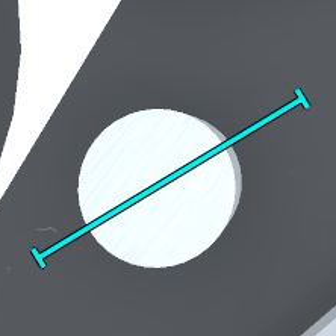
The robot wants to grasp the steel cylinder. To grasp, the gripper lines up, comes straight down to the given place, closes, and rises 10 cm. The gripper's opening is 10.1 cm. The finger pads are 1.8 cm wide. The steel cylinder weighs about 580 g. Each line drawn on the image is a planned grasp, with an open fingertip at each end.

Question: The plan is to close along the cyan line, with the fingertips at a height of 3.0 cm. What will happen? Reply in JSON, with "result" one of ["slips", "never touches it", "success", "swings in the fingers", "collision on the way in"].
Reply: {"result": "success"}
